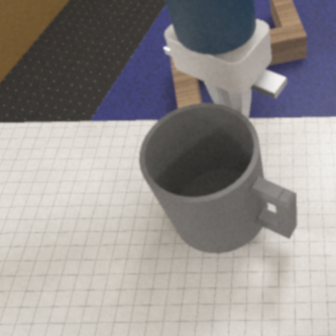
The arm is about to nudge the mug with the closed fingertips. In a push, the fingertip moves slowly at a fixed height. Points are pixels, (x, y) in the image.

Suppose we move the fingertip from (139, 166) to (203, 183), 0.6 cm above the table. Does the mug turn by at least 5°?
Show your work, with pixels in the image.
In the image, it goes mostly right.
The center of mass is at (220, 189). Projected to the push's height, it's at (226, 207).
The push's line passes above the center of mass.
Pushing right, above the center of mass, turns it clockwise.
Answer: Yes.
